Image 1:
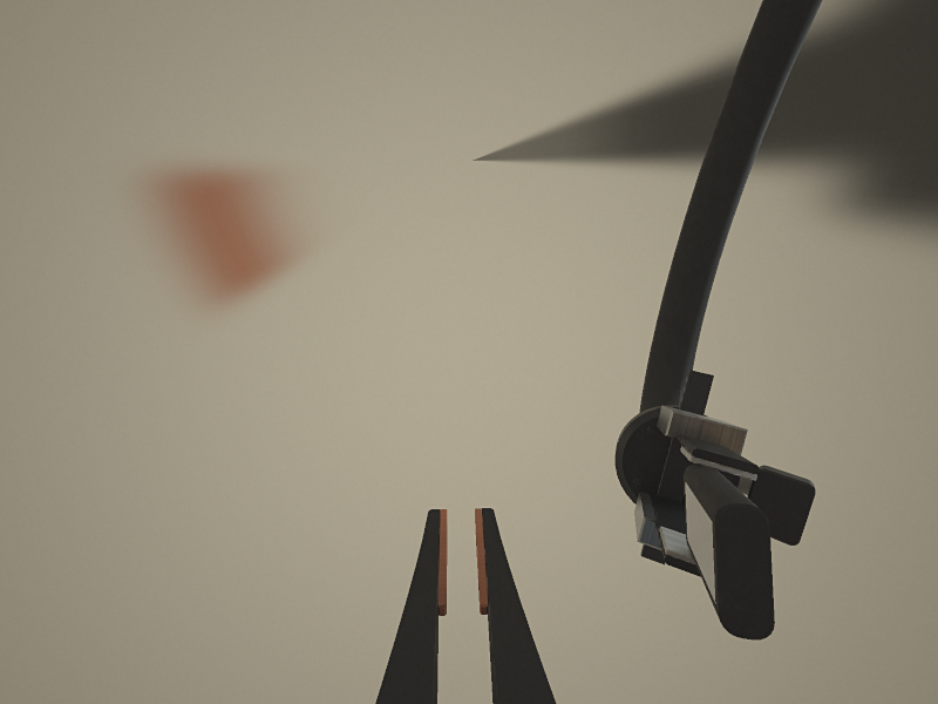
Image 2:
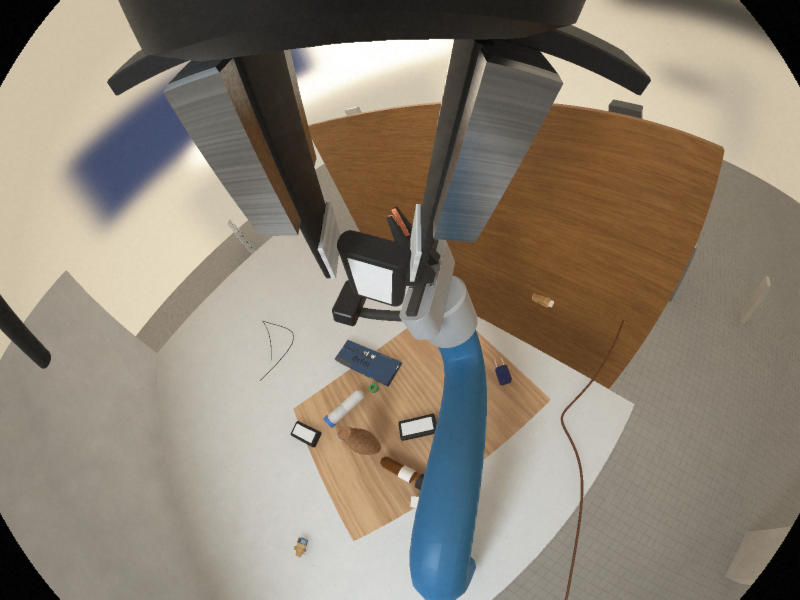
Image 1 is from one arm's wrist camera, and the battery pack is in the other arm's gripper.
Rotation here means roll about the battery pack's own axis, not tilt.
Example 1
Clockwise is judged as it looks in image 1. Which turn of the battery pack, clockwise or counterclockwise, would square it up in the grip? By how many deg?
clockwise, 15 degrees

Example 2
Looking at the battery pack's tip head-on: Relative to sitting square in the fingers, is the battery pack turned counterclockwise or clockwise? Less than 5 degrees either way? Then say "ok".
counterclockwise
